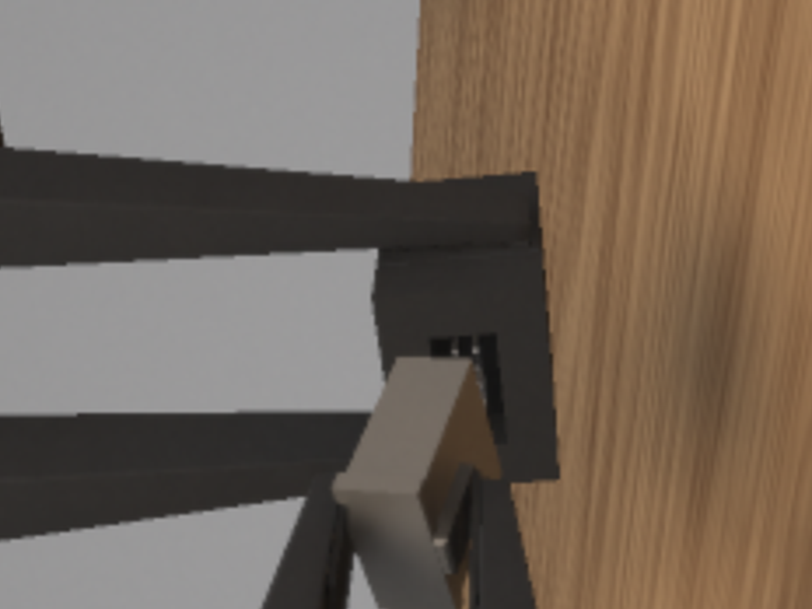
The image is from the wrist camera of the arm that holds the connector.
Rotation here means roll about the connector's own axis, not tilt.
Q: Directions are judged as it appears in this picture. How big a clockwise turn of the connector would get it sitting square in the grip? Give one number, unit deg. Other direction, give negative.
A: 14
